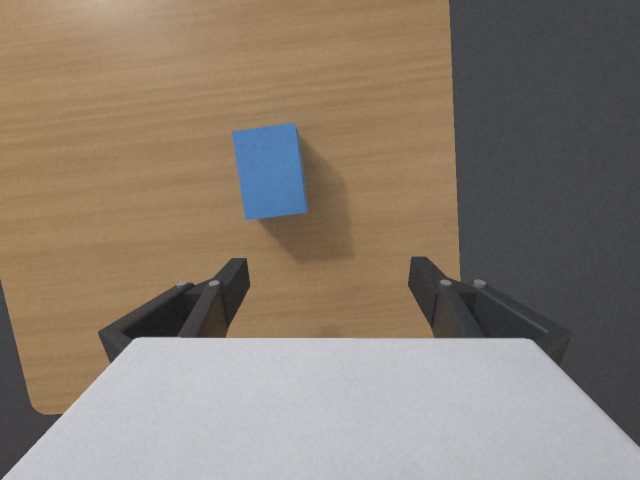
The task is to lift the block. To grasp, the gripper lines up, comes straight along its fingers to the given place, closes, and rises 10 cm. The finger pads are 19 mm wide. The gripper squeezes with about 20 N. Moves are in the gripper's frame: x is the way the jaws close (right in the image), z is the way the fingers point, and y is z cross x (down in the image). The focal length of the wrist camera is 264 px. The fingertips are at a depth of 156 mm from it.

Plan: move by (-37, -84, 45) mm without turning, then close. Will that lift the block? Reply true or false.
true
